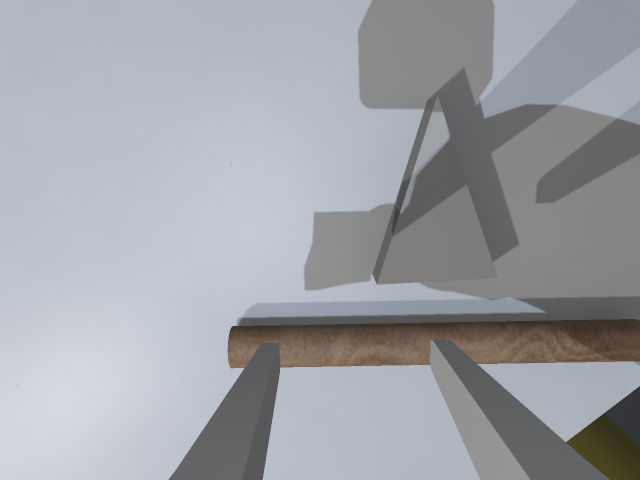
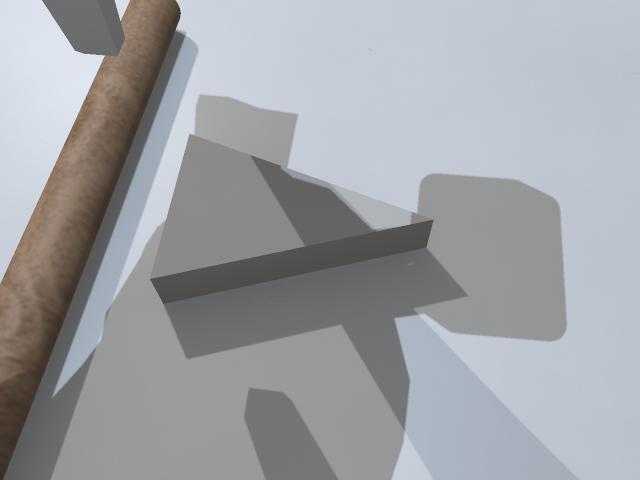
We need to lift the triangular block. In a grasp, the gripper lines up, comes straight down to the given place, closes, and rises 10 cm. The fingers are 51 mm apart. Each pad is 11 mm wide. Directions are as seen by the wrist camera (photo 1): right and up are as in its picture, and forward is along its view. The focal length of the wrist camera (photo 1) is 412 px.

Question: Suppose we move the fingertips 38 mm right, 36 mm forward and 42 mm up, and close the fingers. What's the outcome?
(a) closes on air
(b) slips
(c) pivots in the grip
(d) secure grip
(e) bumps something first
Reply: a

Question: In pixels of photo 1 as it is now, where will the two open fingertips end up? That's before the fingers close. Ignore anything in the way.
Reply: [375, 233] and [495, 230]

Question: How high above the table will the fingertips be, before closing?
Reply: 18 mm

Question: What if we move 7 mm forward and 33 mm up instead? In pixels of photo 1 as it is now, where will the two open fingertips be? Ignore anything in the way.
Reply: [281, 258] and [424, 255]

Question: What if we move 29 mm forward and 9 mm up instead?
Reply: [286, 312] and [411, 310]

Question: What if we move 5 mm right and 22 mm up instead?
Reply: [294, 291] and [444, 288]
